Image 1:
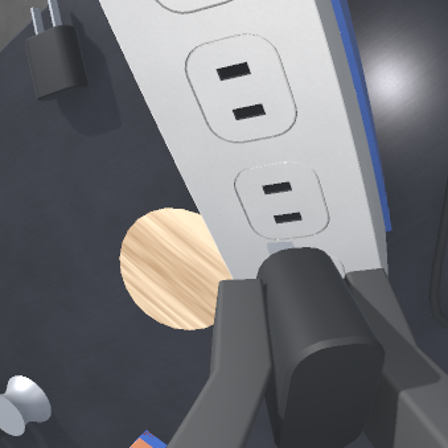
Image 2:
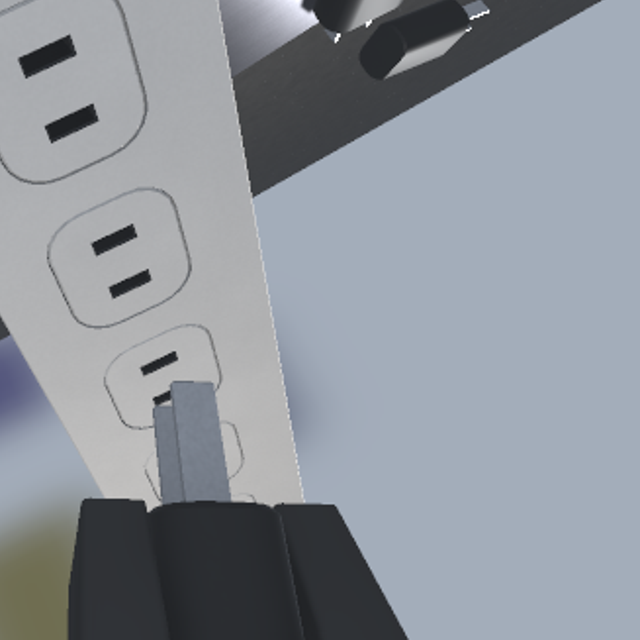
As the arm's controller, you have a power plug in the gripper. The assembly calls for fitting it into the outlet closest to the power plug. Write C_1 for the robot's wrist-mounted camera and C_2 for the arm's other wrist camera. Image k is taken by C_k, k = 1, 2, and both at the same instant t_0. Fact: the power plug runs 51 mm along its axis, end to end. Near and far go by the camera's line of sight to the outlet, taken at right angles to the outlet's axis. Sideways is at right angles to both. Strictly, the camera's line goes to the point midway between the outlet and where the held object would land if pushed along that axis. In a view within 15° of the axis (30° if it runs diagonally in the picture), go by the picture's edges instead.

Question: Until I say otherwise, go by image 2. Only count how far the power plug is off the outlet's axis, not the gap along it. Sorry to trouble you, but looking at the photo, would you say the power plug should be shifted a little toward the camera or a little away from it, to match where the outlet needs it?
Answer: toward
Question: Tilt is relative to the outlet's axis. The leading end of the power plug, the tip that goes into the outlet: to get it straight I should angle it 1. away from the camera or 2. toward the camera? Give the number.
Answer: 1
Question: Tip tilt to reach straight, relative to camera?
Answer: 13° away from the camera.
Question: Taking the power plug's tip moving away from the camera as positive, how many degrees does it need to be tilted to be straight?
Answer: 13°
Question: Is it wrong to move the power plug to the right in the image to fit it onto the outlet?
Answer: No
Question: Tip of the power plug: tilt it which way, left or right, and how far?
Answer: 23° to the left
